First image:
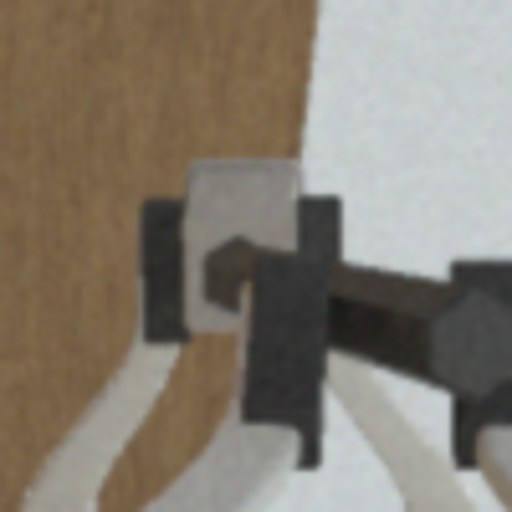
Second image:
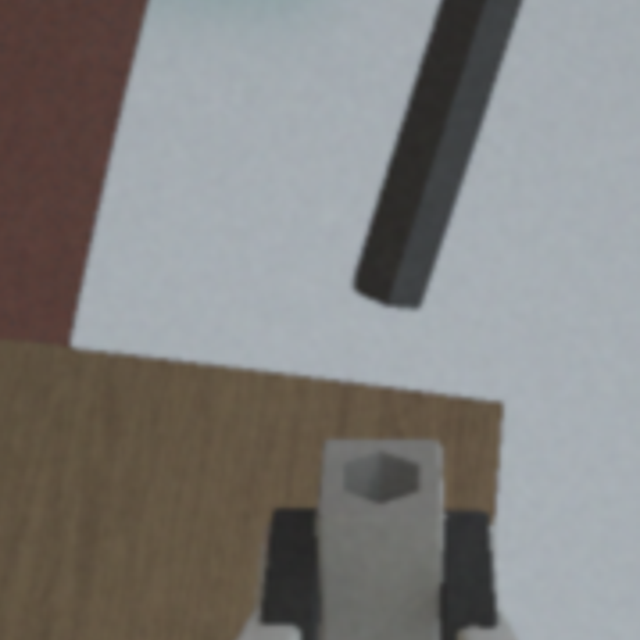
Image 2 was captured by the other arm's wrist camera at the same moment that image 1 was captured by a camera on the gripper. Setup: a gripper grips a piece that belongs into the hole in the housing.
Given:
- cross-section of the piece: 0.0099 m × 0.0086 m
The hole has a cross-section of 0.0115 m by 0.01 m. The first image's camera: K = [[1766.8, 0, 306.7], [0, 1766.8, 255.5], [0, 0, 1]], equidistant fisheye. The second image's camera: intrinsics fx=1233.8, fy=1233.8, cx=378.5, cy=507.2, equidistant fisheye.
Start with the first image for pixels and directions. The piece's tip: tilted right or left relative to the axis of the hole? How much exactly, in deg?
left, 14°
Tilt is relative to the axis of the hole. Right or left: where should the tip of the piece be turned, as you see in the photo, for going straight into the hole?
right
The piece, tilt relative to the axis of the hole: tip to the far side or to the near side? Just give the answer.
far side
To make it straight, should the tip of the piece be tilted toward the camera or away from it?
The tip should be tilted 15° toward the camera.
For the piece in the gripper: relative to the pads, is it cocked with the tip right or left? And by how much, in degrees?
left, 19°
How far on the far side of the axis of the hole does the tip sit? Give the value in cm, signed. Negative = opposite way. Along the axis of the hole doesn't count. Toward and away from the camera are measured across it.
-0.6
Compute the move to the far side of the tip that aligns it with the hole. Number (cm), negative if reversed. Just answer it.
0.6
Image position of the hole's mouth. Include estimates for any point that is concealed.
[239, 273]
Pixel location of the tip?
[233, 278]
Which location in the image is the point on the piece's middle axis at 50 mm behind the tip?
[349, 310]
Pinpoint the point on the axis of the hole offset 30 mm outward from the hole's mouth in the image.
[229, 340]
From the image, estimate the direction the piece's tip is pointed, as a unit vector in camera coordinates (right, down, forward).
[-0.28, -0.05, 0.96]
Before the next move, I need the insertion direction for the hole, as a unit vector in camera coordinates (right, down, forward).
[0.00, -0.27, 0.96]
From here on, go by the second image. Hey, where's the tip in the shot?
[385, 297]
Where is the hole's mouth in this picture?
[381, 476]
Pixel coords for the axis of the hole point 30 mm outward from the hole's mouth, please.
[383, 267]
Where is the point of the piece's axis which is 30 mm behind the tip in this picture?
[461, 62]
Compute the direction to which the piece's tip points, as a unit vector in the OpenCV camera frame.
[-0.29, 0.86, 0.42]
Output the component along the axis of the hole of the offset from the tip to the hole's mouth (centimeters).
2.3 cm
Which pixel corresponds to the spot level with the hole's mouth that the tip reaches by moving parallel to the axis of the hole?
[383, 449]
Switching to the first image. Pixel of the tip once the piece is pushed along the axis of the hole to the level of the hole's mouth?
[240, 232]
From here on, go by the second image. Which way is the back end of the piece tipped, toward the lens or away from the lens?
Away from the lens
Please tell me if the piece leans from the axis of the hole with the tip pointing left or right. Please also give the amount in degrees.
left, 16°
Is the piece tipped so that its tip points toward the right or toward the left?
Its tip points toward the left.
